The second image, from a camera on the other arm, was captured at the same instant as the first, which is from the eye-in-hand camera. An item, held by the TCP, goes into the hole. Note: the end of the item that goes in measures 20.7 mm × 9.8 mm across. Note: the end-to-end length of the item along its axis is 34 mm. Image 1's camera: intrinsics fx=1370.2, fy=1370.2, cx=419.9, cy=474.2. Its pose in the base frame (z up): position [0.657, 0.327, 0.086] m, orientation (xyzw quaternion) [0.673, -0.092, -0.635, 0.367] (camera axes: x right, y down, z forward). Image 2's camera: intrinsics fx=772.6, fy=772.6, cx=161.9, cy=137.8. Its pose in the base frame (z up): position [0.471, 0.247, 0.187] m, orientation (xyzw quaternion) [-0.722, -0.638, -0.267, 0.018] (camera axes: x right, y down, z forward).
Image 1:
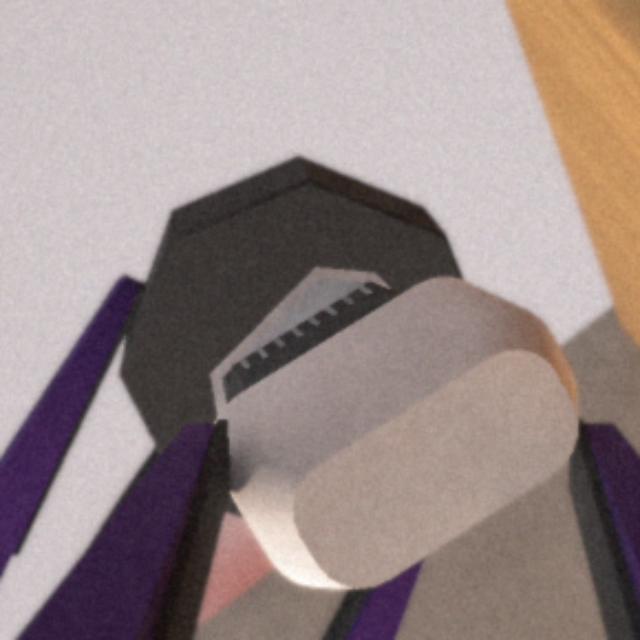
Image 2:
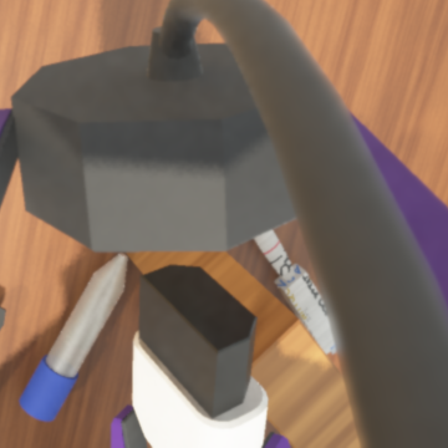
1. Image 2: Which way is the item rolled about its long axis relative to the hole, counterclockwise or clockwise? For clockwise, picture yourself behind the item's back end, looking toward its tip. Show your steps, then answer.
Across its tip, its midline runs from (176, 311) to (228, 289)
Matched to the hole, that would run from (172, 305) to (232, 295)
So it's rolled about 17° clockwise
So: clockwise
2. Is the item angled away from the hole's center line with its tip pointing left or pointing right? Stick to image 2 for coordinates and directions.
right
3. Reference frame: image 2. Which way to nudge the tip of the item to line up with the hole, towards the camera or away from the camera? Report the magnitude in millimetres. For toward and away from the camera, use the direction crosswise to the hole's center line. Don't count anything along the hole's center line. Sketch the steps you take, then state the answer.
Image 2: tip at (202, 300), hole at (181, 186)
Image 1: tip at (326, 368), hole at (306, 360)
Let g be the gap along the axis, d the offset away from image 2's camera, and s the offset to the right in image 2
s ≈ 2.2 mm
In image 2 it looks 17.6 mm out along the axis: 0.92 g - 0.39 d = 17.6
In image 1 it looks 1.7 mm across the axis (right is positive): 0.64 d - 0.77 s = 1.7
Solving: g = 21.4 mm, d = 5.3 mm
So: 5.3 mm towards
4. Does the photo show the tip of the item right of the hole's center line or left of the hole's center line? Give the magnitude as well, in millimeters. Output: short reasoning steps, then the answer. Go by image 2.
Tip at (202, 300), hole at (181, 186)
Gap along the axis ≈ 21.3 mm
Pushed straight in, it lands at (196, 171)
Its miss has a component of 15.9 px right
Scale that way ≈ 7.09 px/mm
Offset = 15.9 / 7.09 = 2.2 mm
So: 2.2 mm right
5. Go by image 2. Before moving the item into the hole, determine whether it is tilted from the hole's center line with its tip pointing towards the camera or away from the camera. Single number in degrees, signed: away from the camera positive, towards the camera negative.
-8
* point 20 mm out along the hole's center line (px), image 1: (320, 423)
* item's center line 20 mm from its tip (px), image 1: (385, 421)
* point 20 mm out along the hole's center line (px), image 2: (188, 312)
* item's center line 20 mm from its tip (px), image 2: (195, 395)
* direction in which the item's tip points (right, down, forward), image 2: [0.03, -0.89, -0.46]
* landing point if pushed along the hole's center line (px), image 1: (310, 308)
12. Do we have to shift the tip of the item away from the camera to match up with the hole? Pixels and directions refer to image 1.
yes
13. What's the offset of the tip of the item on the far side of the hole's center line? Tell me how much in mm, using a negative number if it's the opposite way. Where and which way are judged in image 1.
-5.5
